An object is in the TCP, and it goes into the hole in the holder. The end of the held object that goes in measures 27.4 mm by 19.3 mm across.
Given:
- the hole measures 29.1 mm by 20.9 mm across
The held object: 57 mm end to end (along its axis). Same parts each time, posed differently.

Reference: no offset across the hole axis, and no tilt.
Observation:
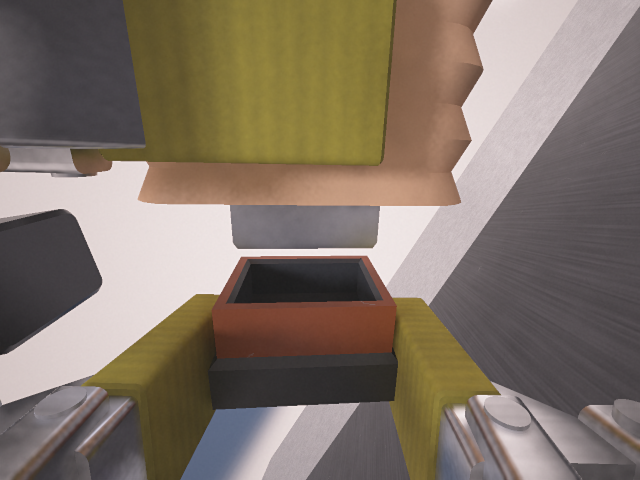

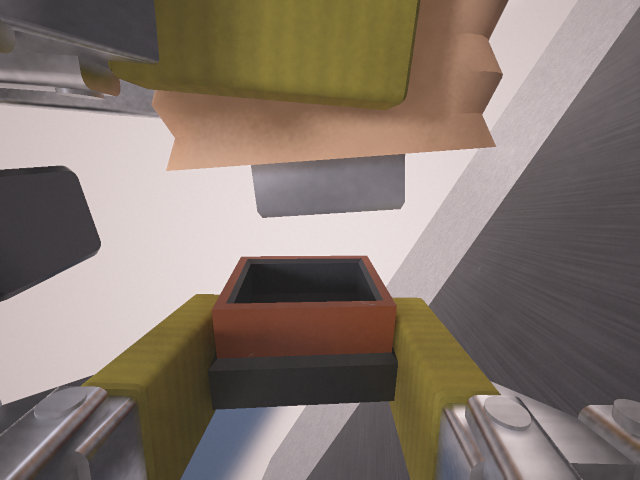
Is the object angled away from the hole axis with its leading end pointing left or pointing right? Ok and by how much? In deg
5° right

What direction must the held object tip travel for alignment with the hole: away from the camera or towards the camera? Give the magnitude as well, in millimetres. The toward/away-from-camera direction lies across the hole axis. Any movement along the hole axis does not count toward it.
0.5 mm towards

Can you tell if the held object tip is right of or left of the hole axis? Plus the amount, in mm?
5.5 mm right

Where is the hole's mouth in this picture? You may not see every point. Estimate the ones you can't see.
(305, 276)

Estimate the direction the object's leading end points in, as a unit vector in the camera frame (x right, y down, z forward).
[0.07, 0.96, 0.28]

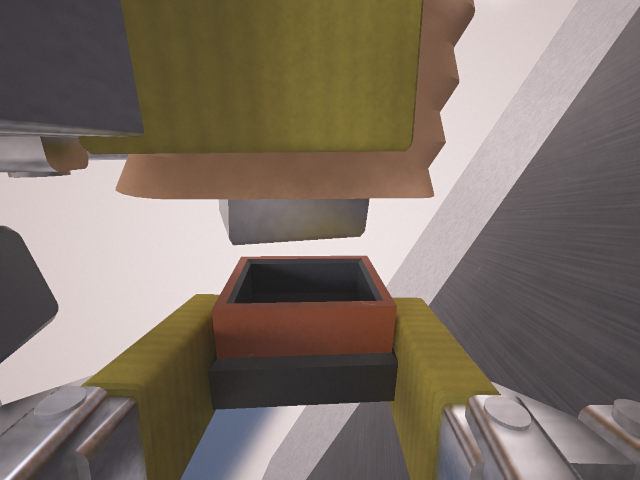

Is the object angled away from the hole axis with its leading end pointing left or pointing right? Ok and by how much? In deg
4° left

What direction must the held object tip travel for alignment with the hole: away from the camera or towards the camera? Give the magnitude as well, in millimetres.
0.4 mm towards

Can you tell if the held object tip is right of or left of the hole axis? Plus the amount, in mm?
3.8 mm left

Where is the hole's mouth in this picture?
(305, 276)

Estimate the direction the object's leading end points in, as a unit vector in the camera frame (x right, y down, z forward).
[-0.09, 0.94, 0.34]
